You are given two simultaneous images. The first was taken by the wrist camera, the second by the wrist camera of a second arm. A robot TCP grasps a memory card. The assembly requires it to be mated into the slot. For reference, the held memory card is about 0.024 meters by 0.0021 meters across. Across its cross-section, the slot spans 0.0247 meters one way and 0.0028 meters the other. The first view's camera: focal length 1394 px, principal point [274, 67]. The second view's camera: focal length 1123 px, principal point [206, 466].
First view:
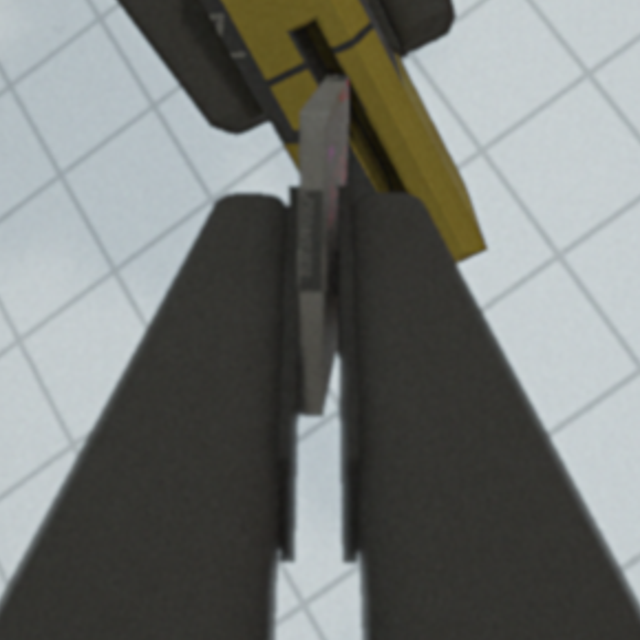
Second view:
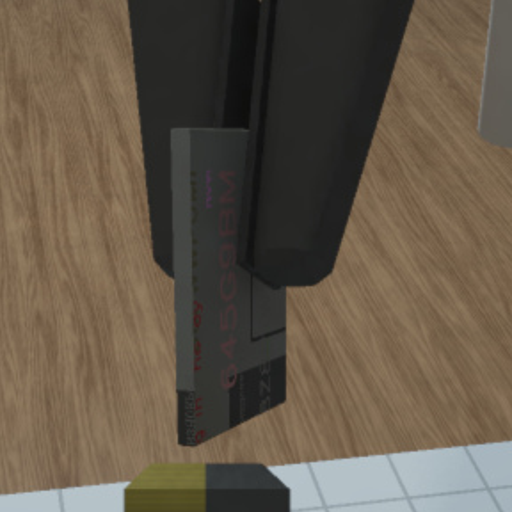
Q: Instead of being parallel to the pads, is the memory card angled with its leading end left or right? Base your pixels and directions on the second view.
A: Left
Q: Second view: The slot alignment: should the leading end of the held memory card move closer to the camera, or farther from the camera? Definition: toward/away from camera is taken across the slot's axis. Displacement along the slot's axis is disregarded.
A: Closer
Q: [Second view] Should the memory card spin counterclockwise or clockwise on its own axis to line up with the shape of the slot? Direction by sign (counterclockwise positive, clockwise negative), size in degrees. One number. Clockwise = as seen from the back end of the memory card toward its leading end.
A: 27.2
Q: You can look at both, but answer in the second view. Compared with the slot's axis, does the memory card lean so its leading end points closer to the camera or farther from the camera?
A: Farther
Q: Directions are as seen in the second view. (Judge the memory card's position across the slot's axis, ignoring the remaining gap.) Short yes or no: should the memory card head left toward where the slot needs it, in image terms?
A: Yes
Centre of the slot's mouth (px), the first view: [358, 127]
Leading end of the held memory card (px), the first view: [336, 194]
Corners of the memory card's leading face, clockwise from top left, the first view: [327, 75], [348, 76], [345, 312], [324, 312]
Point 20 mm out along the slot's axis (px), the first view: [374, 214]
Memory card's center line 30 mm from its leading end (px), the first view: [313, 261]
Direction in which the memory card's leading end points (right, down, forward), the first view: [0.11, -0.08, 0.99]
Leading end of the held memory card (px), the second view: [235, 422]
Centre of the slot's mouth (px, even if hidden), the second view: [196, 469]
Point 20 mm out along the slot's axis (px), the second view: [196, 289]
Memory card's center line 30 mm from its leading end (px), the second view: [233, 148]
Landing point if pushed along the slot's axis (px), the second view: [235, 470]
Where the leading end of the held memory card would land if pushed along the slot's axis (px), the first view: [333, 172]
